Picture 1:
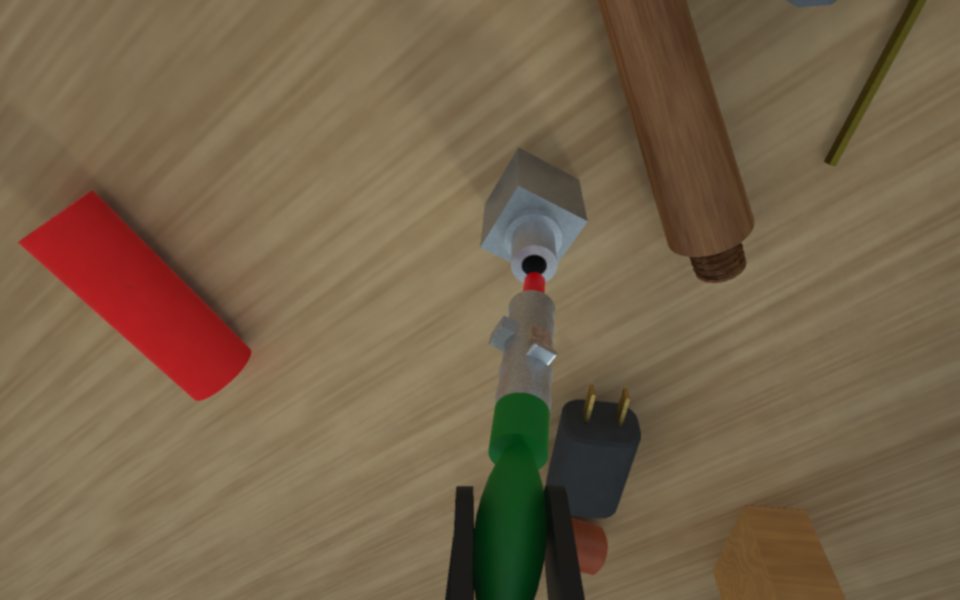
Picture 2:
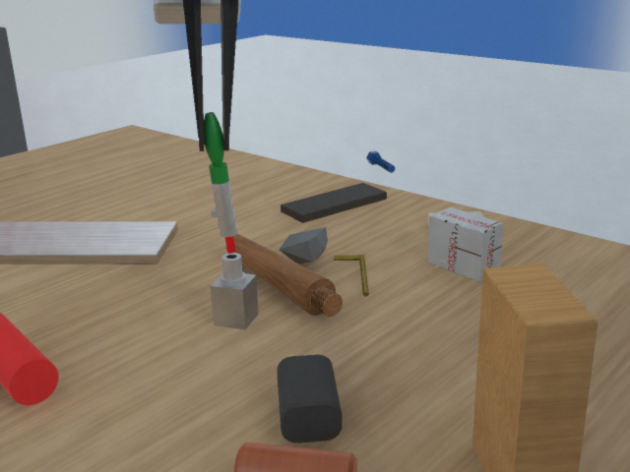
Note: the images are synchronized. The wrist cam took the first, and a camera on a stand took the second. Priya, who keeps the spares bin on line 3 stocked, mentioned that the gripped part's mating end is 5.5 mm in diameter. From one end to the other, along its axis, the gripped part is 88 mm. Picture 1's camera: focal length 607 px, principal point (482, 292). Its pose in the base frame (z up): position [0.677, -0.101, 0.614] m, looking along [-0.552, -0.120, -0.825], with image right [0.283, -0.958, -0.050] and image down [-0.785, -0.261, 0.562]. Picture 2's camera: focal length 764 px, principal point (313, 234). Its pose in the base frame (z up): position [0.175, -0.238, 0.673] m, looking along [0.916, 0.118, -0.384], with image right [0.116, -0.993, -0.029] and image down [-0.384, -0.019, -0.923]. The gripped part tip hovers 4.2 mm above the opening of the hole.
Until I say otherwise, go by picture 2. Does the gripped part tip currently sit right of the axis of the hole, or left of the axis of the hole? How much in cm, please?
right, 0.02 cm
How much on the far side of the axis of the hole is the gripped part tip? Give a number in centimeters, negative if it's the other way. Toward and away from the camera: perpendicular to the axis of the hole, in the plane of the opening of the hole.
-0.20
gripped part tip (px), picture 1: (534, 280)
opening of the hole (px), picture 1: (534, 265)
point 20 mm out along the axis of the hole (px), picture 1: (535, 311)
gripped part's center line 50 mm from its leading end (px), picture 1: (520, 426)
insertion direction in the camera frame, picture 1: [0.05, -0.56, 0.83]
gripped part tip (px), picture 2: (231, 251)
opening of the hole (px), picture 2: (231, 256)
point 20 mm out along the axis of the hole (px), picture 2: (229, 226)
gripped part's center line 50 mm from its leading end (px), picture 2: (219, 175)
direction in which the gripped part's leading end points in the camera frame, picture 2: [0.10, 0.91, 0.40]
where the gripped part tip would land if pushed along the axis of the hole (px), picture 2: (232, 257)
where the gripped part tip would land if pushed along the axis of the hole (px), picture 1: (534, 272)
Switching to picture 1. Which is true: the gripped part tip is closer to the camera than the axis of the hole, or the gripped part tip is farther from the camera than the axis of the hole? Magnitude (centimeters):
farther, 0.20 cm
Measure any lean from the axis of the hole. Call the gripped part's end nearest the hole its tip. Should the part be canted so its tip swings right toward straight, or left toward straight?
Left
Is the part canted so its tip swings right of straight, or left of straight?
Right
